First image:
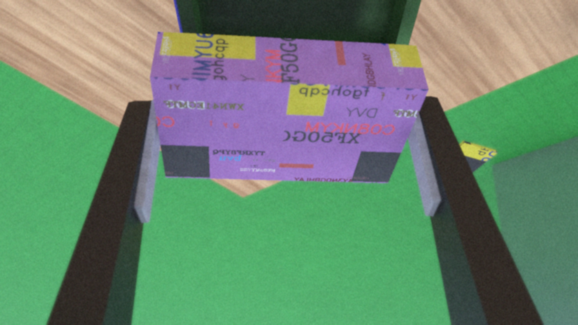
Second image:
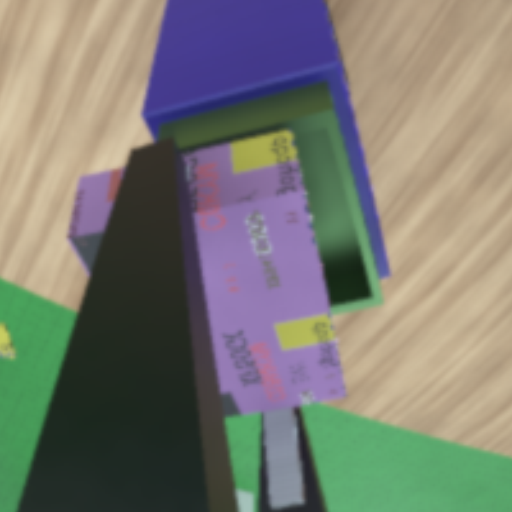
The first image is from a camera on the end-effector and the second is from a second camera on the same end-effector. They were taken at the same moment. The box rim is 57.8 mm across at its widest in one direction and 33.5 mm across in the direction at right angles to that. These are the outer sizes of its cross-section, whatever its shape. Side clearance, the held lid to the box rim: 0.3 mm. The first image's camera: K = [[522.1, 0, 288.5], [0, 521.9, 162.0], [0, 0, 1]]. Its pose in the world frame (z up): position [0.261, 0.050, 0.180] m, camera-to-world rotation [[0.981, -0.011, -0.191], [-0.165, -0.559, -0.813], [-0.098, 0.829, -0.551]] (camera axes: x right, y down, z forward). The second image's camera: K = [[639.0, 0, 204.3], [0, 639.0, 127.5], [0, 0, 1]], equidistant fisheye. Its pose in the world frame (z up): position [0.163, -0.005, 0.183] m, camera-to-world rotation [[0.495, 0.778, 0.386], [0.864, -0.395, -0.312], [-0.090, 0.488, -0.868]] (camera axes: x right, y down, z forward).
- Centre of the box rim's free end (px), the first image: (298, 37)
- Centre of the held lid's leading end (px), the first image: (283, 93)
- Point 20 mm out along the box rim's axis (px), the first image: (302, 97)
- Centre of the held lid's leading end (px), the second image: (226, 271)
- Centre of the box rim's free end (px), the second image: (284, 240)
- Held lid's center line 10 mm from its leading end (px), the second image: (228, 312)
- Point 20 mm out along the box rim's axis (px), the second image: (288, 318)
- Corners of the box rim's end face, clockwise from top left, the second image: (154, 154), (333, 109), (384, 304), (246, 332)
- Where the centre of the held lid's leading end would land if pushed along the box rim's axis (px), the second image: (227, 238)
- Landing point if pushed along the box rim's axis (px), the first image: (282, 67)
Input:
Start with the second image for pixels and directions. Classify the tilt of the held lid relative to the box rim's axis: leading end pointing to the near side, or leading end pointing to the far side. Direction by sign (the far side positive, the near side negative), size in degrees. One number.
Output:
1
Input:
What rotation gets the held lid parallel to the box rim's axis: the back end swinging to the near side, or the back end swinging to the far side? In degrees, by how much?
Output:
1 degree to the far side
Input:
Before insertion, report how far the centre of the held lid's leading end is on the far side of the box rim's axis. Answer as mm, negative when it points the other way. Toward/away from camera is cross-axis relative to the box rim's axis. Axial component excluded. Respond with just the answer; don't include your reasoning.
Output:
-0.8
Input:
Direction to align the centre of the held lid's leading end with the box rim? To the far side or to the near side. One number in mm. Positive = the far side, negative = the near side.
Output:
0.8
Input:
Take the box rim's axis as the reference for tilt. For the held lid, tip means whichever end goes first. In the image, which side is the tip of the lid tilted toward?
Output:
Left
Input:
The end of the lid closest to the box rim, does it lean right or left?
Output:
It leans left.
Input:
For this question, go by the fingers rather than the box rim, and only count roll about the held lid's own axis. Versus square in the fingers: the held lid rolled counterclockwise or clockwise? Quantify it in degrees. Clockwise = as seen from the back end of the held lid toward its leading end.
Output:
5 degrees clockwise
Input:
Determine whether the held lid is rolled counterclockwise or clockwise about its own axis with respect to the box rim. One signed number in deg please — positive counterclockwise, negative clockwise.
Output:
-5
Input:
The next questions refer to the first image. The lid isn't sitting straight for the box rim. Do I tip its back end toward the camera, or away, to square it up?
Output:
Away
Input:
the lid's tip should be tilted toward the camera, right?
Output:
yes
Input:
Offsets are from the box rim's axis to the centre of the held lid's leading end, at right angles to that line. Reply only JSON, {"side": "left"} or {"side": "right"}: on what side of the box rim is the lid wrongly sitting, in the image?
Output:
{"side": "left"}
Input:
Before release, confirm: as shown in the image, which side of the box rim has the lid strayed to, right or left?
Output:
Left
